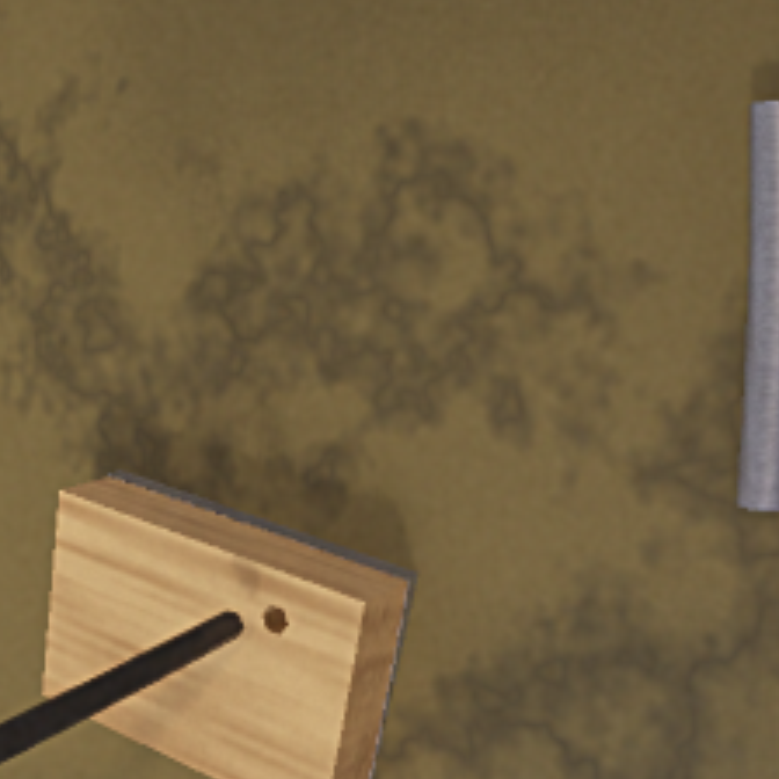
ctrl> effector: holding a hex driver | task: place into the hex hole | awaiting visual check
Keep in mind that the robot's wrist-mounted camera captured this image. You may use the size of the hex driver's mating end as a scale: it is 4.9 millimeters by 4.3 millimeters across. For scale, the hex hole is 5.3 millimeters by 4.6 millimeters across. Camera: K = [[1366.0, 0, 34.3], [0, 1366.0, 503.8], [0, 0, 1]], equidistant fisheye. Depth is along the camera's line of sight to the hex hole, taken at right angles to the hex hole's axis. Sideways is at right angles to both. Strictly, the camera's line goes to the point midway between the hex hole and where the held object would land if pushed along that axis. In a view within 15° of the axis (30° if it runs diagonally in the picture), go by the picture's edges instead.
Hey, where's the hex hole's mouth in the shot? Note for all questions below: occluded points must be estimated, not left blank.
(275, 619)
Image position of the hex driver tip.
(233, 623)
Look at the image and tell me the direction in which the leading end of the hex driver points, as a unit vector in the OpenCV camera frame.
[0.69, -0.24, 0.68]
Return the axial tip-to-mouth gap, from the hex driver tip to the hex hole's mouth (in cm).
0.70 cm
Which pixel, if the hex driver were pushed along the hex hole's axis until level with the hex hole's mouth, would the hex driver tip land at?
(258, 612)
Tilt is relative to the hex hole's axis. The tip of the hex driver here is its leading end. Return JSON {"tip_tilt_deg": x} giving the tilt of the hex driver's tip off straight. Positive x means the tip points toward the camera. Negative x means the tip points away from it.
{"tip_tilt_deg": 2}
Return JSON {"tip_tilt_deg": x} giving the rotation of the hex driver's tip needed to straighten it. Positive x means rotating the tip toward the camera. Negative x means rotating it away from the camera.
{"tip_tilt_deg": -2}
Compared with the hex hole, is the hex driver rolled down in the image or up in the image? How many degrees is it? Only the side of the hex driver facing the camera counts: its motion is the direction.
Unclear from this view: somewhere between 8° up and 27° down. I'd look again from closer, or from another side.
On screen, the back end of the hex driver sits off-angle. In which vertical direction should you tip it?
Up
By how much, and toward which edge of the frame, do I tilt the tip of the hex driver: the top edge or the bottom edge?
3° toward the bottom edge
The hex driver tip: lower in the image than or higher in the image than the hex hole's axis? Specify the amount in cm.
higher, 0.22 cm
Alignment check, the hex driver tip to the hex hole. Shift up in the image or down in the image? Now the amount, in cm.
down, 0.22 cm
